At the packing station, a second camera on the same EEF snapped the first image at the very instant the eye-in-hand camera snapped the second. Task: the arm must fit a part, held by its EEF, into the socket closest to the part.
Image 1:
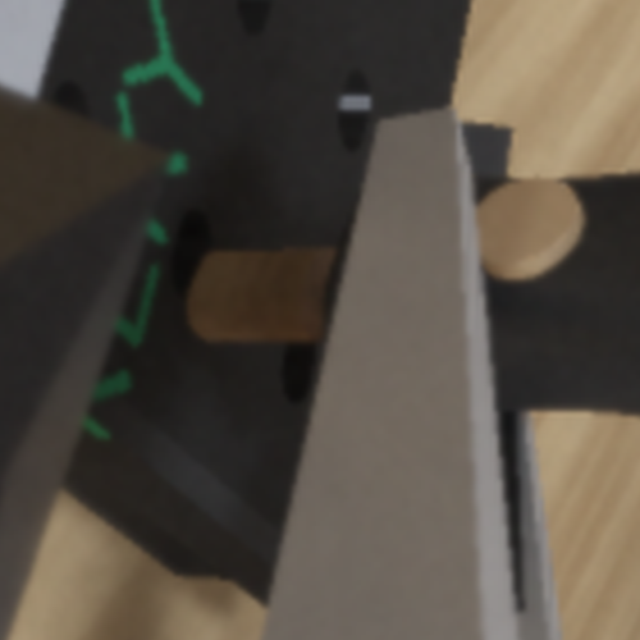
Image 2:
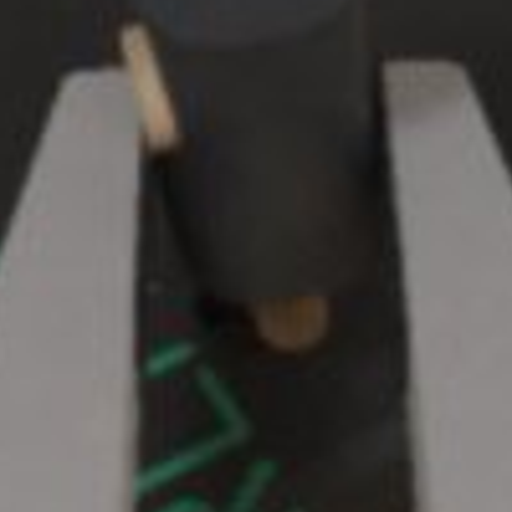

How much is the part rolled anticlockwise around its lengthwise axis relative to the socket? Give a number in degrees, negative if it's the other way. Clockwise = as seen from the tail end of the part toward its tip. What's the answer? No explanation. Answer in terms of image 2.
-15

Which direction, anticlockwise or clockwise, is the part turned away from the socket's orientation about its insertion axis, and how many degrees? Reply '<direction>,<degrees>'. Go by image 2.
clockwise,15

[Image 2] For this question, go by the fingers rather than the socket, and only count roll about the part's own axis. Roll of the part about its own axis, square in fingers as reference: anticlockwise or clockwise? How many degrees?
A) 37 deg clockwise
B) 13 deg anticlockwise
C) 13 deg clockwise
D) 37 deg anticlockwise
B
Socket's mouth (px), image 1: (191, 254)
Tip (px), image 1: (208, 295)
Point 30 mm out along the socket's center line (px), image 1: (593, 257)
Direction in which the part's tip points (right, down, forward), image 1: [-0.89, 0.07, 0.45]
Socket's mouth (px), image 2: (237, 314)
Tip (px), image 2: (289, 310)
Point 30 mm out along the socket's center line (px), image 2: (211, 23)
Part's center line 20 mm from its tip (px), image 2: (264, 129)
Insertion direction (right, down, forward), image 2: [0.06, 0.68, 0.73]
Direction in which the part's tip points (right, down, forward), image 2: [0.10, 0.67, 0.74]
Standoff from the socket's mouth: 0.3 mm
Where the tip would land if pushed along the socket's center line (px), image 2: (289, 312)
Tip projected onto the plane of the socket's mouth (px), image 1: (205, 295)

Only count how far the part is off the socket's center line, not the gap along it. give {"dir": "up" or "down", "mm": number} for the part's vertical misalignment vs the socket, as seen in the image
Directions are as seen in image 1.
{"dir": "down", "mm": 2.8}
